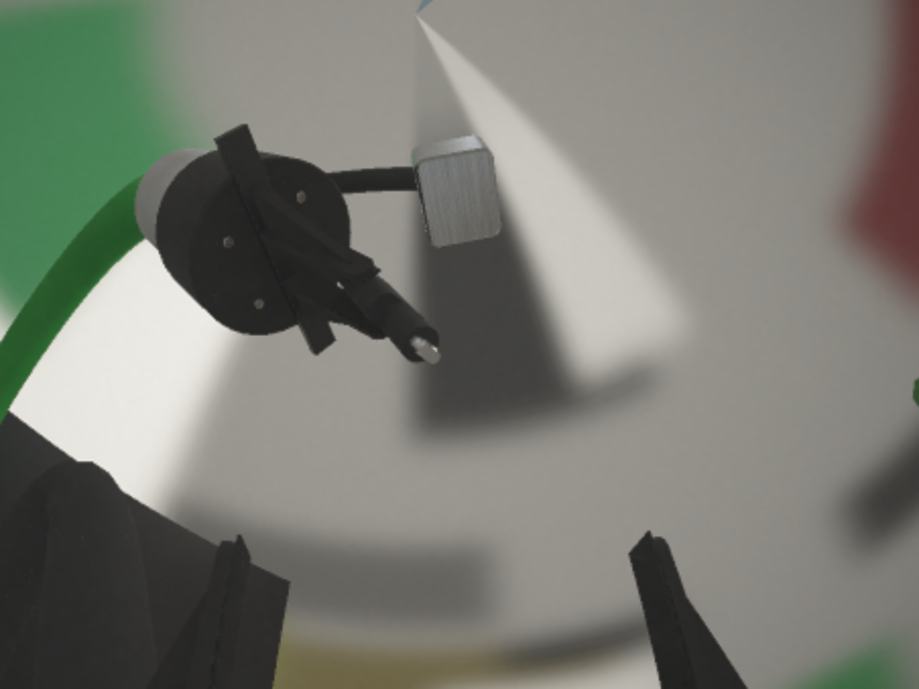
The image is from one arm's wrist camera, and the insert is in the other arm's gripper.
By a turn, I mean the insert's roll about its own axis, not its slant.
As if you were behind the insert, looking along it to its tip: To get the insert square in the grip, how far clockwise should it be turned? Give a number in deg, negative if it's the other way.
-28
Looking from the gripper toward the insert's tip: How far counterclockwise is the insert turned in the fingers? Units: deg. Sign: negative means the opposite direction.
-28
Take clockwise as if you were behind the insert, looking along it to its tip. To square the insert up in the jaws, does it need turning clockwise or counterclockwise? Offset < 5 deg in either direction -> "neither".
Counterclockwise
